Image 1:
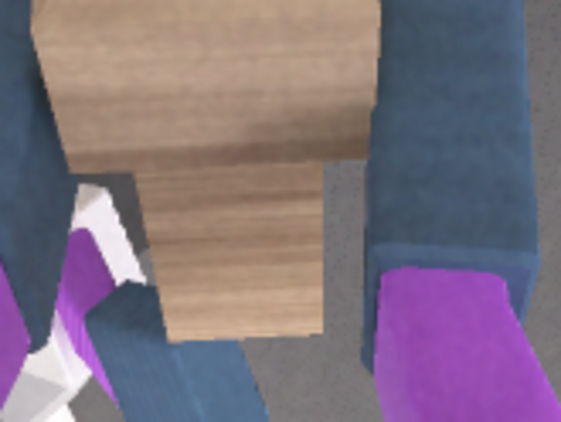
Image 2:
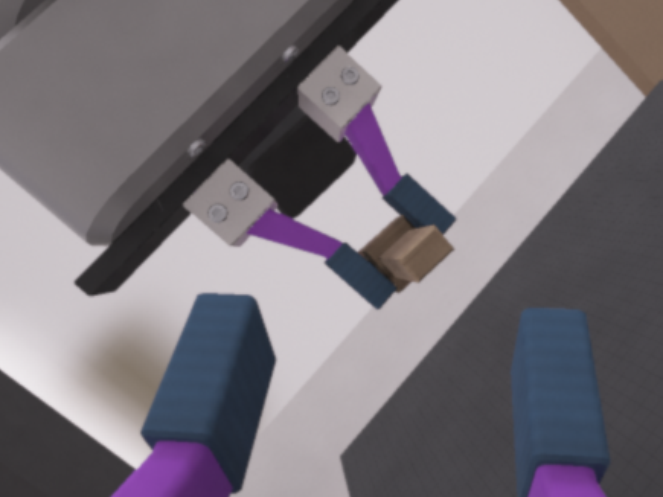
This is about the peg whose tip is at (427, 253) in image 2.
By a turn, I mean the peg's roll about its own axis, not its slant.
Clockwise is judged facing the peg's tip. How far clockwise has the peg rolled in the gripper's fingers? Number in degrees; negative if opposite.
6
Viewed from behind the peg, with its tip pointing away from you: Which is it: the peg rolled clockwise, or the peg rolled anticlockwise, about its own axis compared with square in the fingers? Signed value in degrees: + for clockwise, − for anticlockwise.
-6
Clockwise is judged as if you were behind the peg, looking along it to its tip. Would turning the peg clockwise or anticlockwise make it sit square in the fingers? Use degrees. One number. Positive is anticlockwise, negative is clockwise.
-6
